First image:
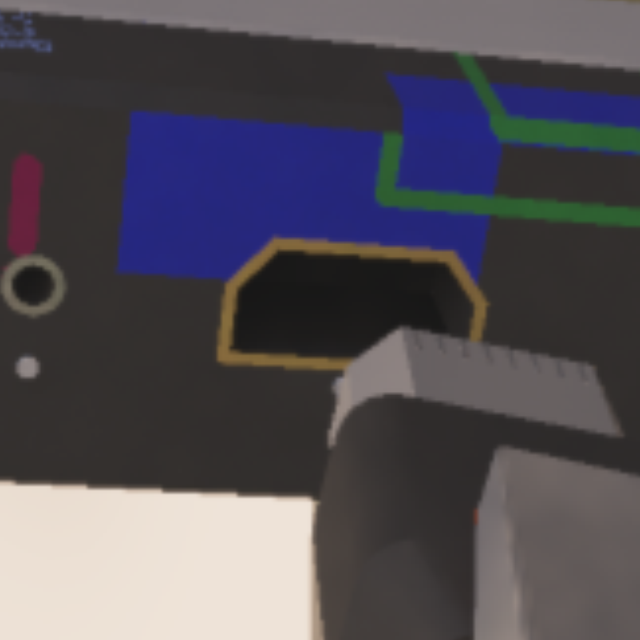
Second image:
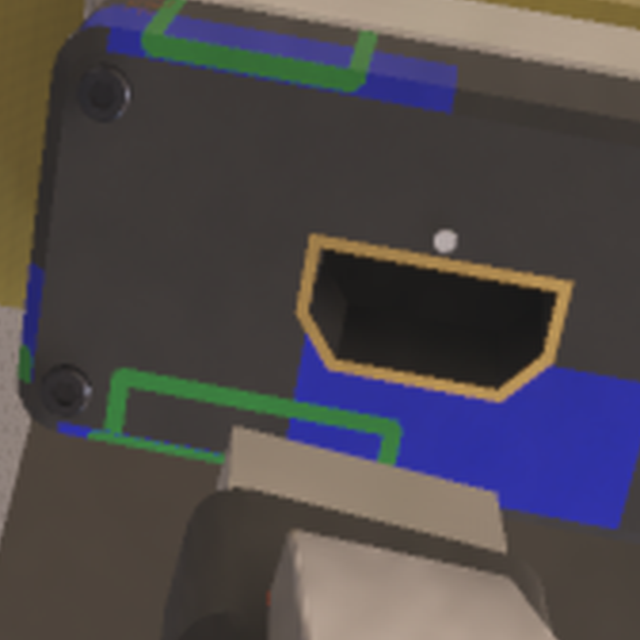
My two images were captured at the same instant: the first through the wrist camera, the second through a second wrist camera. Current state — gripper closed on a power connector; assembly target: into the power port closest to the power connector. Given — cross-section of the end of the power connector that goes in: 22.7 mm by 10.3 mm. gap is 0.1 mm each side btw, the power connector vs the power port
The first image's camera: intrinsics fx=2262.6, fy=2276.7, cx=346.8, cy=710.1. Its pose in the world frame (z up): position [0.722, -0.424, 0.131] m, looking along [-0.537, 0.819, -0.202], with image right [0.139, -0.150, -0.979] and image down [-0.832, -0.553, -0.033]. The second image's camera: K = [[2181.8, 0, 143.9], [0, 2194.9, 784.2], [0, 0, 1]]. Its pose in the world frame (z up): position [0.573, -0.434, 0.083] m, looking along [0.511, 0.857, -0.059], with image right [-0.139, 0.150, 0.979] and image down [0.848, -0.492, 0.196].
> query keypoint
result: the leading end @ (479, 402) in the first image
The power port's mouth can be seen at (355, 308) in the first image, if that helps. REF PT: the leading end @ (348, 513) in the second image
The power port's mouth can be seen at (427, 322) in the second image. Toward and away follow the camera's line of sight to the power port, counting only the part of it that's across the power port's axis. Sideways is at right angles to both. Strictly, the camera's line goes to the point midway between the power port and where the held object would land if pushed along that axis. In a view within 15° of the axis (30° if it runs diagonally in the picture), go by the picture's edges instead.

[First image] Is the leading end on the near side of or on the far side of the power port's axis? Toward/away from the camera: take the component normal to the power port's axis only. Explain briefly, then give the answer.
The first image: leading end at (479, 402), power port at (355, 308)
The second image: leading end at (348, 513), power port at (427, 322)
Let g be the gap along the axis, d the offset away from the first image's camera, and s the offset to the right in the first image
s ≈ 6.9 mm
In the first image it looks 10.6 mm out along the axis: 0.43 g + 0.9 d - 0.03 s = 10.6
In the second image it looks 16.3 mm out along the axis: 0.31 g - 0.87 d + 0.39 s = 16.3
Solving: g = 33.1 mm, d = -3.8 mm
So: Near side
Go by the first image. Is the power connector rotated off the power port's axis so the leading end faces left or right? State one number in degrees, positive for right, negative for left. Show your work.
Leading end at (479, 402)
10 mm back along its center line: (494, 459)
If it were straight, that would be at (505, 460)
The difference has a component of 9.9 px left
At about 12.98 px/mm, that's 9.9 / 12.98 = 0.8 mm
Its back end leans asin(0.8 / 10) = 5° that way, so its leading end points right
So: 5
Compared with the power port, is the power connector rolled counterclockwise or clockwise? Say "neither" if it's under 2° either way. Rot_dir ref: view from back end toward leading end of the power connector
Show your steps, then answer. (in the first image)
Across its leading end, its midline runs from (343, 376) to (612, 428)
Matched to the power port, that would run from (341, 388) to (616, 416)
So it's rolled about 6° clockwise
So: Clockwise
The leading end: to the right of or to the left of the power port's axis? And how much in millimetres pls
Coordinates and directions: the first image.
Right, 6.9 mm
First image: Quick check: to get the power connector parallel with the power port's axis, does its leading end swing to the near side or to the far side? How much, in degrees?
Near side, 2°
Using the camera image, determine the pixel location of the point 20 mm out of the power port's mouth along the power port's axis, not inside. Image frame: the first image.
(390, 402)
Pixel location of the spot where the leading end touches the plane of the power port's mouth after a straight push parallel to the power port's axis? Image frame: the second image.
(371, 381)
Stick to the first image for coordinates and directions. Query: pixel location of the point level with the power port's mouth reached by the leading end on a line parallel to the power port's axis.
(409, 243)
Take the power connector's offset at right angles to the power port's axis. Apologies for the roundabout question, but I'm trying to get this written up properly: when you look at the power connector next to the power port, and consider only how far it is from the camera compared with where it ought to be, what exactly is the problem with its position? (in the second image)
It's too far from the camera
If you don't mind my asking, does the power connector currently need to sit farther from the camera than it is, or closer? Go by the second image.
closer
